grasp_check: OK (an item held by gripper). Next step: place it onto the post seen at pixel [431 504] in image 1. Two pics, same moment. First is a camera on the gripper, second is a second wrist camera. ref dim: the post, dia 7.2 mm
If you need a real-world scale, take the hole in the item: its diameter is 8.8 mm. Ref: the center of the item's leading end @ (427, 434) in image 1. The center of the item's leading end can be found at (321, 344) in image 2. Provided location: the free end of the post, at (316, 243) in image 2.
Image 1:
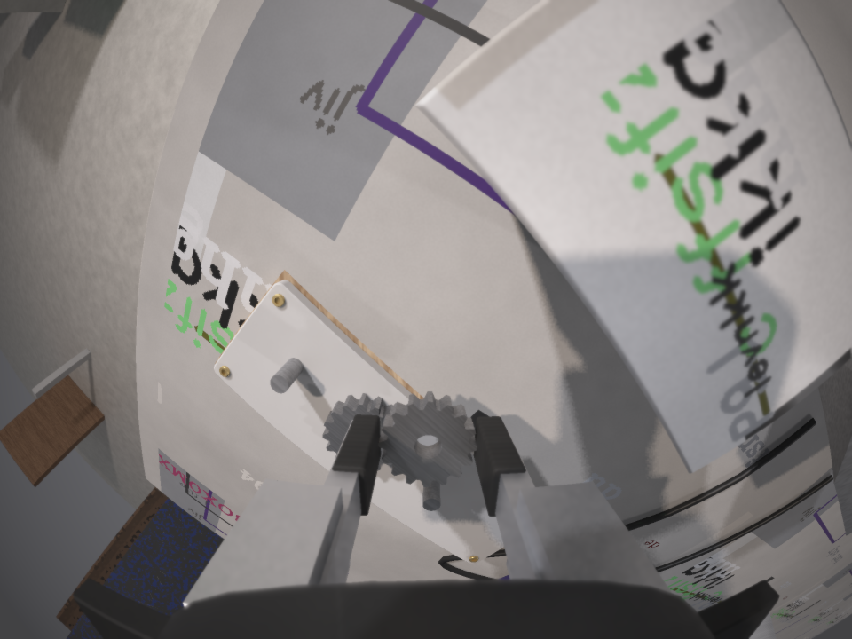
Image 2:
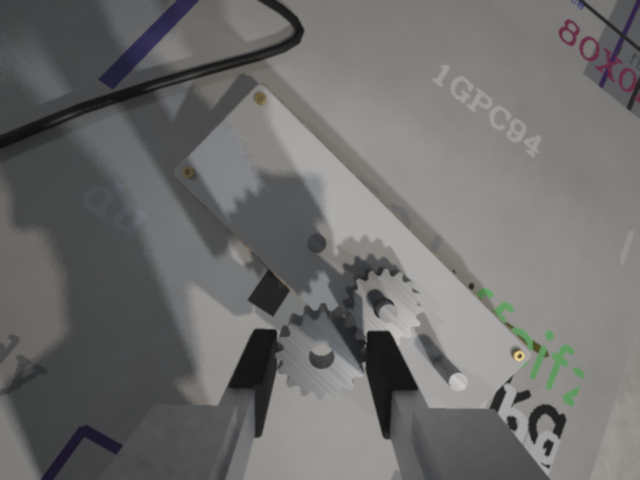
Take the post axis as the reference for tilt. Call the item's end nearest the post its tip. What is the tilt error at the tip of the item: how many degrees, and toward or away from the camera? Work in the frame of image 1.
7° away from the camera
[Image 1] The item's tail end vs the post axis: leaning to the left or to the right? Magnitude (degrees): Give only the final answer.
1° right
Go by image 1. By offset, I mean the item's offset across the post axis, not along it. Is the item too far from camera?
No
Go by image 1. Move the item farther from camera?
Yes
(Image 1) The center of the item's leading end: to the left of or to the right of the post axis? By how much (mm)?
1.6 mm left
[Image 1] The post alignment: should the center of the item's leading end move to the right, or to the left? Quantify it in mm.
1.6 mm right
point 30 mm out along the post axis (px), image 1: (431, 562)
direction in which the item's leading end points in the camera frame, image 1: [0.00, -0.15, 0.99]
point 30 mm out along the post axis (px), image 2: (318, 249)
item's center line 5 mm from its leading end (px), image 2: (321, 351)
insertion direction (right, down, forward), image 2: [-0.02, -0.04, 1.00]
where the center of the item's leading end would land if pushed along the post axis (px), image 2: (321, 341)
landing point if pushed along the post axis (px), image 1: (427, 429)
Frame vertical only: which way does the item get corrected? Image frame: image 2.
Toward the top
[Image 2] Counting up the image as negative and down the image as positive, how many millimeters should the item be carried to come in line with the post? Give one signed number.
-37.2 mm
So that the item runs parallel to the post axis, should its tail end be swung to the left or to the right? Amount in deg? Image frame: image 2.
1° right
